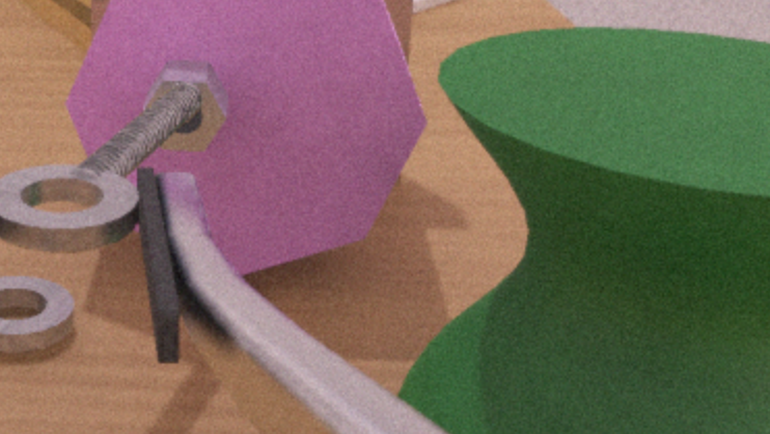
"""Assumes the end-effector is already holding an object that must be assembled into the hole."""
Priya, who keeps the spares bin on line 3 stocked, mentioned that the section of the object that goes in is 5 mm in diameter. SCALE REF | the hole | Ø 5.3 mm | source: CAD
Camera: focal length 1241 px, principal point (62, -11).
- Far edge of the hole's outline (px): (180, 133)
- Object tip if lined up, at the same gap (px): (183, 118)
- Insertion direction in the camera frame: [0.16, -0.24, 0.96]
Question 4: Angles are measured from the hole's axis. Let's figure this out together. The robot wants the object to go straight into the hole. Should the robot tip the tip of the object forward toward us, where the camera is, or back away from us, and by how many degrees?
Back away from us, 3 degrees.
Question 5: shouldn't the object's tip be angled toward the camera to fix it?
no
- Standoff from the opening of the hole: 0.8 mm
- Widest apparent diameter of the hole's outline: 38 px
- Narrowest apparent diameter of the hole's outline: 35 px
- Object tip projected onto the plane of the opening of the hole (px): (186, 95)
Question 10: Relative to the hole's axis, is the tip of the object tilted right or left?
Right
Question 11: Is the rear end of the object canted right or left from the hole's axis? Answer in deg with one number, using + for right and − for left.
-16
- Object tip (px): (186, 97)
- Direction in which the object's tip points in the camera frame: [0.44, -0.23, 0.87]
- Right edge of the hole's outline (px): (202, 120)
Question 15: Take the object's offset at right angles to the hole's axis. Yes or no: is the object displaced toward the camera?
Yes
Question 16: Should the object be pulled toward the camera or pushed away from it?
pushed
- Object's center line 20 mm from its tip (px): (131, 146)
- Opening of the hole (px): (183, 116)
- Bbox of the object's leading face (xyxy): [170, 81, 202, 114]
